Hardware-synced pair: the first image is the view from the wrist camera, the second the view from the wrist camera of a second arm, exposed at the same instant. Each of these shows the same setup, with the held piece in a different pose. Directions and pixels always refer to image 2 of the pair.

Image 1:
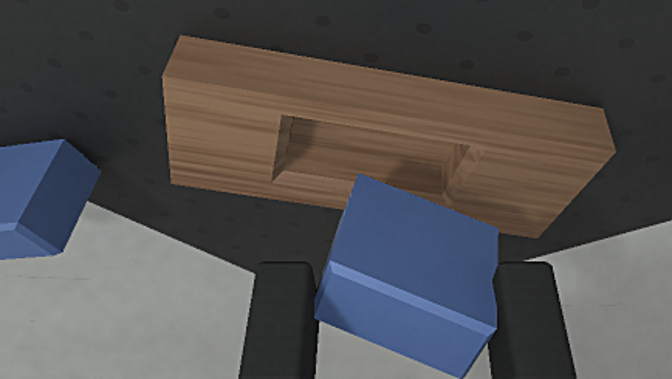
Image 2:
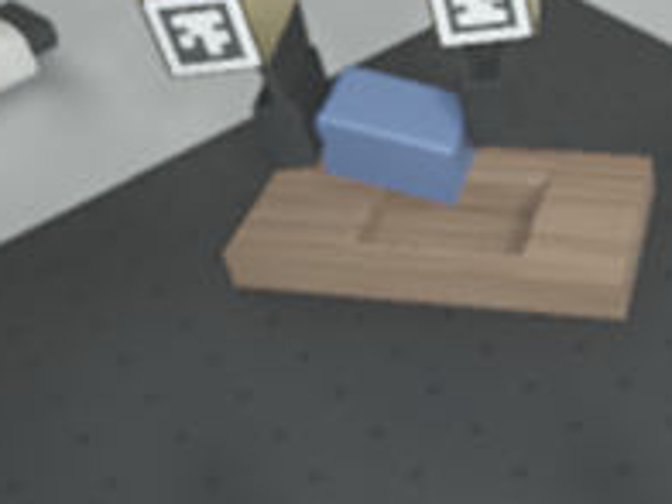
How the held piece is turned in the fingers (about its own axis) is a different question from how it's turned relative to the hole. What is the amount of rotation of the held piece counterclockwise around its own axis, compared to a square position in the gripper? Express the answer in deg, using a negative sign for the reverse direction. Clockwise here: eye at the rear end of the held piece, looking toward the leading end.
-17
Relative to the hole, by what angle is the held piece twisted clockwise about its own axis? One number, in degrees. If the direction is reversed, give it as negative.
3
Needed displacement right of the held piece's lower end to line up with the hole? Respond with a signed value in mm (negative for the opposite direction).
7.2
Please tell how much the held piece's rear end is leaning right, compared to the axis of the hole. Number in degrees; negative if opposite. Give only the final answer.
4
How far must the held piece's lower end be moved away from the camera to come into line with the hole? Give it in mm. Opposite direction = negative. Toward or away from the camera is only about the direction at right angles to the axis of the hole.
-7.5
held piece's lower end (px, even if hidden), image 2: (403,164)
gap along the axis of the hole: 7.8 mm

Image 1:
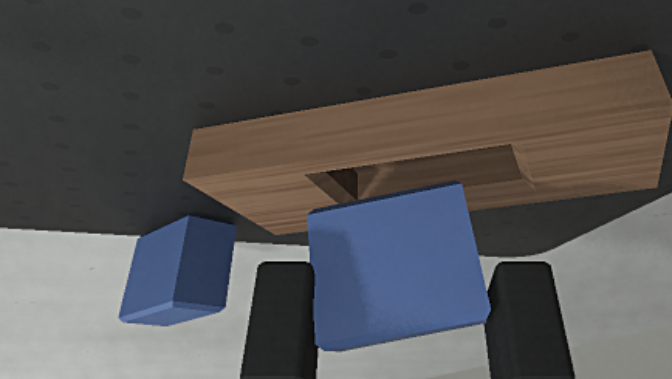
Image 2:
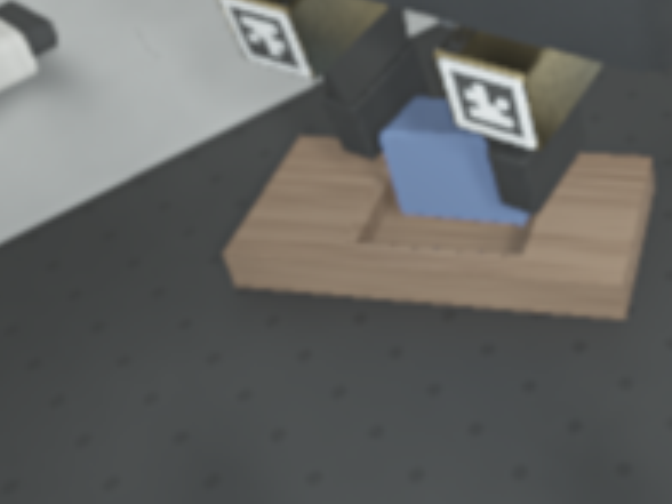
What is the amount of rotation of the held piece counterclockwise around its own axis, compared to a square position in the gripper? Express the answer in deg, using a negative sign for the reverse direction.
9
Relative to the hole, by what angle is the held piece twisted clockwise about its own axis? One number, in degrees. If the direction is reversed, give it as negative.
8
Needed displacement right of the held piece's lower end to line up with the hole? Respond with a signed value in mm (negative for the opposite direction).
-6.0
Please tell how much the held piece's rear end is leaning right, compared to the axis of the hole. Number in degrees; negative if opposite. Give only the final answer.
-3
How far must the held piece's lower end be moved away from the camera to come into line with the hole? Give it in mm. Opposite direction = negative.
3.8
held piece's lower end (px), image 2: (478,201)
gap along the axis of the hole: 2.9 mm

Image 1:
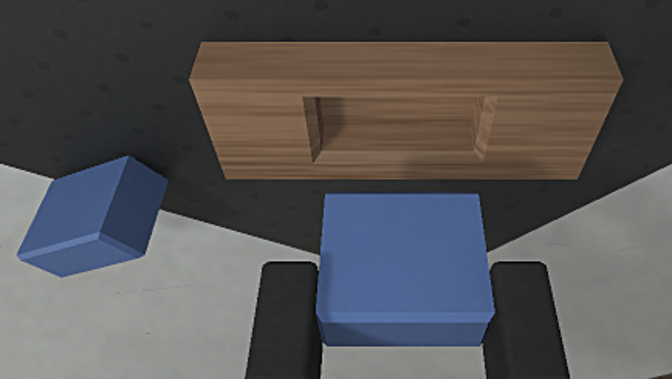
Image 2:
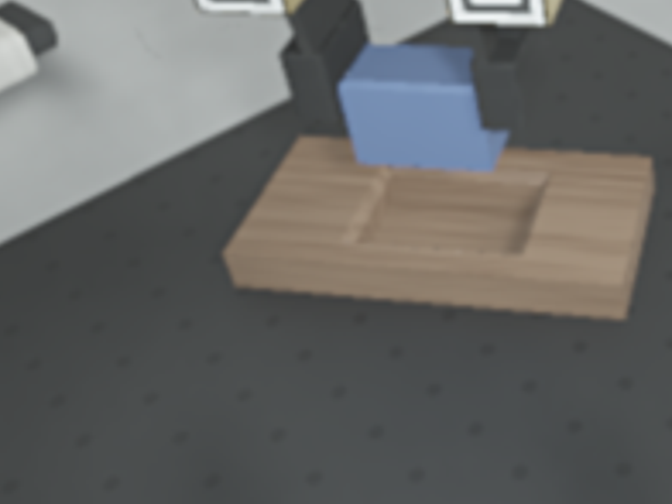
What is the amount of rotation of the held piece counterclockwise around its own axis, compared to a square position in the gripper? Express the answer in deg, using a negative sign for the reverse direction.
0
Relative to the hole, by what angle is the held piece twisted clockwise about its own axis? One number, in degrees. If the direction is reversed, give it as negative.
0
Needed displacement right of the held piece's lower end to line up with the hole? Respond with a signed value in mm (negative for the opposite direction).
0.0
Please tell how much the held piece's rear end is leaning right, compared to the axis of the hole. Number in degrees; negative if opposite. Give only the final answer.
0
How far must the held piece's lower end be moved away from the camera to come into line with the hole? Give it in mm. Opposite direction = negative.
0.0
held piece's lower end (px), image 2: (437,148)
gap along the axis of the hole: 15.8 mm

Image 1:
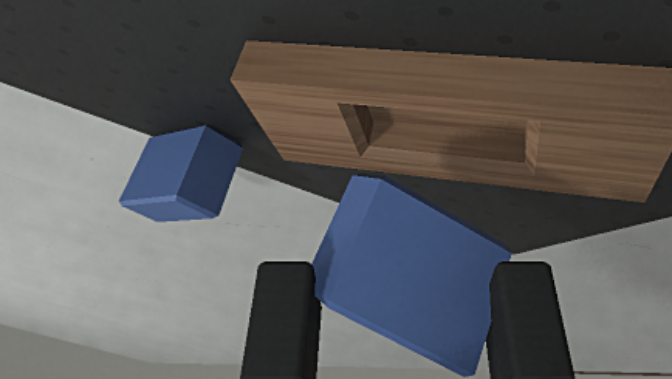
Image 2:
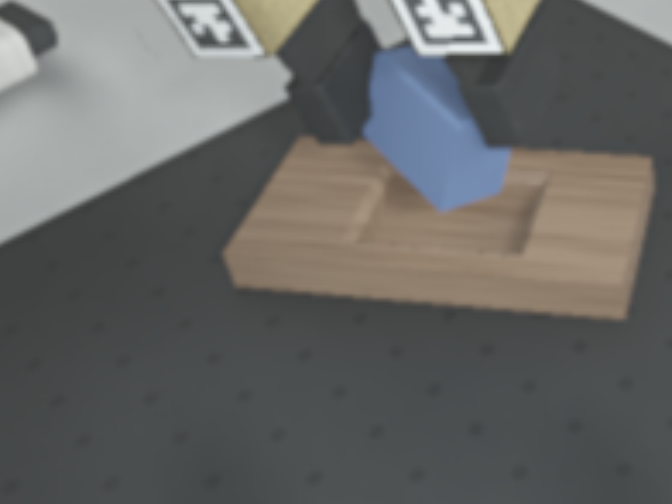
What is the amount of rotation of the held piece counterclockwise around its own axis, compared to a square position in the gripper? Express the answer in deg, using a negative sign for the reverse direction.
-25
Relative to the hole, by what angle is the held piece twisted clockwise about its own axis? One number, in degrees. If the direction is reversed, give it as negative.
37
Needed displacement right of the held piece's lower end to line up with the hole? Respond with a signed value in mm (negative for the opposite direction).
2.1
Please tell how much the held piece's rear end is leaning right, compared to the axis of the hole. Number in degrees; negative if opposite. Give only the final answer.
19
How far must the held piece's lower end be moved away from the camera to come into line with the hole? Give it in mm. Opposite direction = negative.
3.6
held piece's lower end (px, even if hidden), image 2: (429,166)
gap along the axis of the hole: 14.5 mm

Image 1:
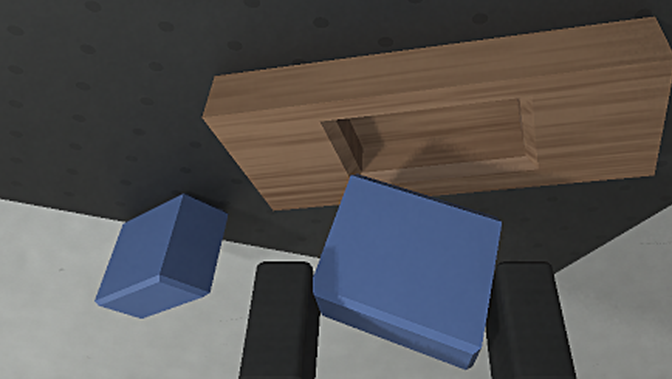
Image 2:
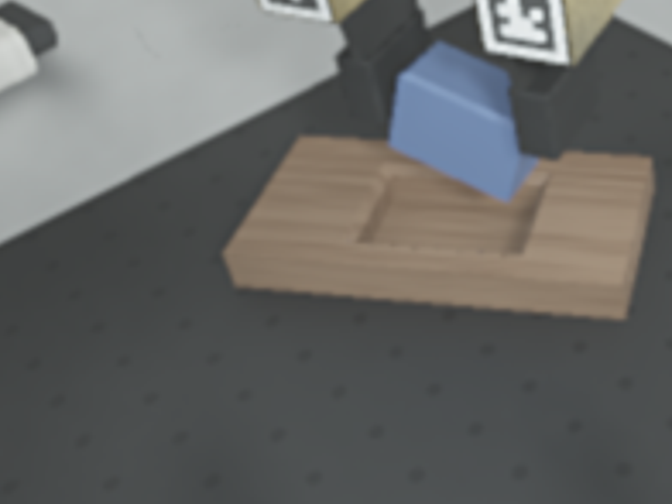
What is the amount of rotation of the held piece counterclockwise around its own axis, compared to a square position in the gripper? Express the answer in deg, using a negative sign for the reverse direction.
1
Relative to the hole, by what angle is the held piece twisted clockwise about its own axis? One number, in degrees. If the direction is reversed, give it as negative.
12
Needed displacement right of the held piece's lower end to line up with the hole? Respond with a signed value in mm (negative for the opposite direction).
-5.0
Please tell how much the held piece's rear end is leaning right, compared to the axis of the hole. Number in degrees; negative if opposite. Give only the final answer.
16
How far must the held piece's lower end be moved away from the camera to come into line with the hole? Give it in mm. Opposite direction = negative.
-3.2
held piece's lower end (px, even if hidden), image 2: (464,157)
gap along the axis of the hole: 9.4 mm

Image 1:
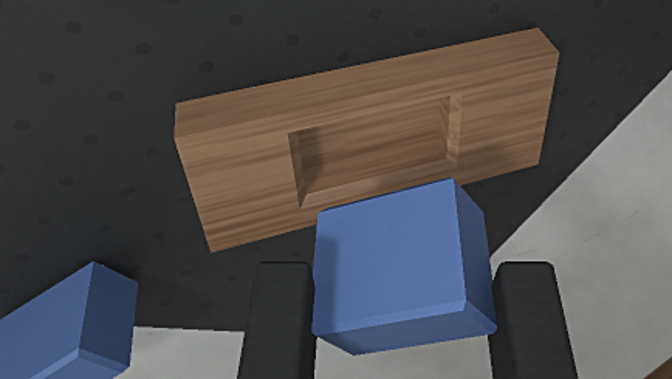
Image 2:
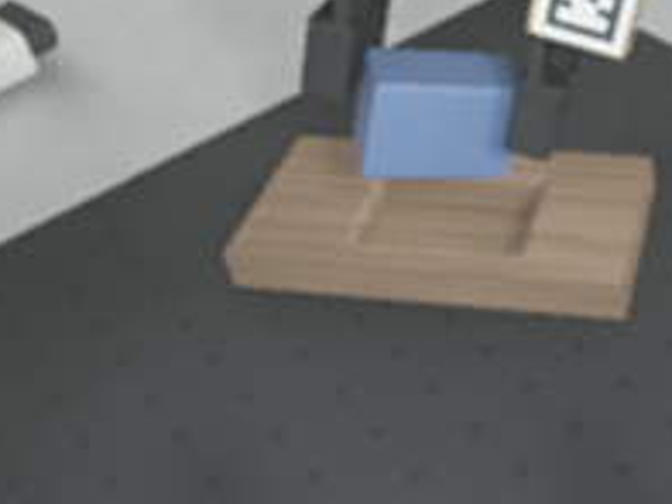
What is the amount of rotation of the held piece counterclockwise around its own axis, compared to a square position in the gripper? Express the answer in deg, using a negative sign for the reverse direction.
28
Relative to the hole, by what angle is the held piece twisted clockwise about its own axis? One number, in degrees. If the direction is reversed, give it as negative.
-28
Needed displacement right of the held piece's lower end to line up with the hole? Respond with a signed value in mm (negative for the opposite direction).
1.9
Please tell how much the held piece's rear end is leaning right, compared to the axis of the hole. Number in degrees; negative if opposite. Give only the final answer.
18
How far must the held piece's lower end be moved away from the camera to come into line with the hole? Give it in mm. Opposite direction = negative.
6.2
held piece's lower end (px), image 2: (429,158)
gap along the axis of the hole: 18.5 mm
